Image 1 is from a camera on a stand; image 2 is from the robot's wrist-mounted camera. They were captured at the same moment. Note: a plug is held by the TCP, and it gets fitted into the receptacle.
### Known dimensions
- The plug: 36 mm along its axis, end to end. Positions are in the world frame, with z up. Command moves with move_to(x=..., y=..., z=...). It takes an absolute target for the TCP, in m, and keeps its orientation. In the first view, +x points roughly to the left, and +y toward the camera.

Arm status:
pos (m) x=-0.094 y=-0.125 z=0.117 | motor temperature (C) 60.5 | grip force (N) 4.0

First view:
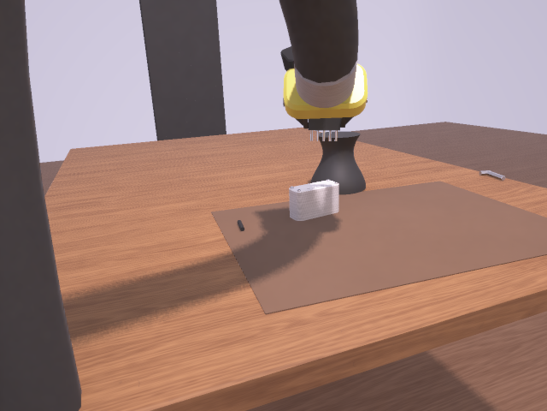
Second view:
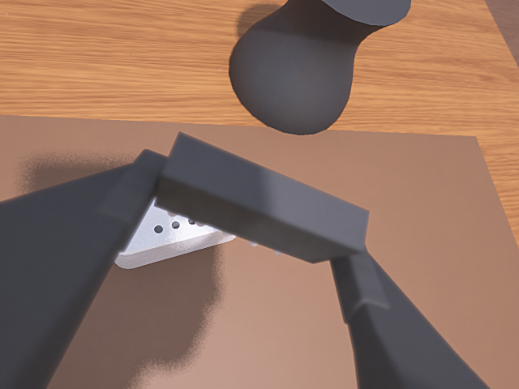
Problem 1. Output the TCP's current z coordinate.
0.117
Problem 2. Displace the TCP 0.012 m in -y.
move_to(x=-0.094, y=-0.137, z=0.117)
